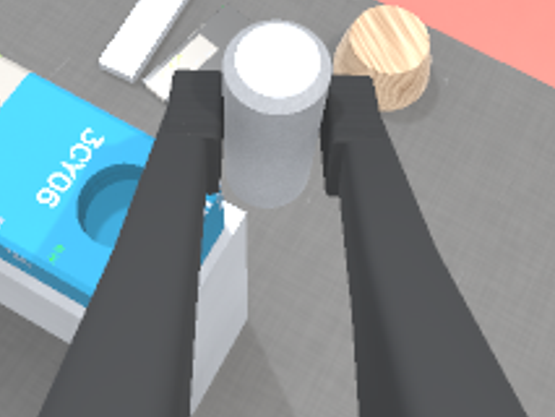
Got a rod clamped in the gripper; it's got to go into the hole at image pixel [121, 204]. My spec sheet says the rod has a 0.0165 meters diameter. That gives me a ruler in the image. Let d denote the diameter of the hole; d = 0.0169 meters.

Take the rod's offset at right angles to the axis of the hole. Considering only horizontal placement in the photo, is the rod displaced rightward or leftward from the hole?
It's displaced rightward.
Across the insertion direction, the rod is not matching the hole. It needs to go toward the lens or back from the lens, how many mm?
Toward the lens, 0.9 mm.
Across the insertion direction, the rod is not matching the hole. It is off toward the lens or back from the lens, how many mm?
Back from the lens, 0.9 mm.
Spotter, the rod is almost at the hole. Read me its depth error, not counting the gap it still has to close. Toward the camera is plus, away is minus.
-0.9 mm
